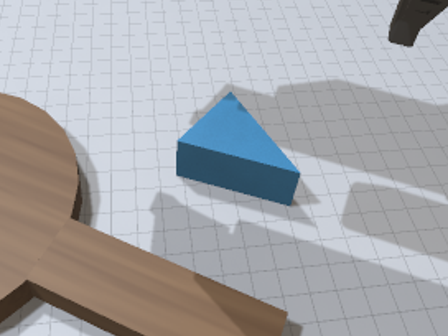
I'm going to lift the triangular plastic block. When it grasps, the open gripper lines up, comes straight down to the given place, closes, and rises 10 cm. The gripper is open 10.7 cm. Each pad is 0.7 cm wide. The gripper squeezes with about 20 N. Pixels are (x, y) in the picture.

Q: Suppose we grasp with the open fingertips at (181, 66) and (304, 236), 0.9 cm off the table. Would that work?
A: Yes.
